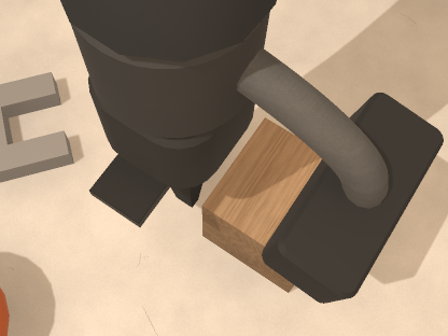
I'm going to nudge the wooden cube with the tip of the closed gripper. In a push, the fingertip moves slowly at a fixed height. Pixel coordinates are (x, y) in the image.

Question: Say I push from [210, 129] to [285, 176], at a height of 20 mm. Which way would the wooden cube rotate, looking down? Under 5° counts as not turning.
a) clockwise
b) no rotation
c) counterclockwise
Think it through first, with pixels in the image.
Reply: In the image, it goes mostly right.
The center of mass is at [277, 208]. Projected to the push's height, it's at [275, 212].
The push's line passes above the center of mass.
Pushing right, above the center of mass, turns it clockwise.
Answer: a
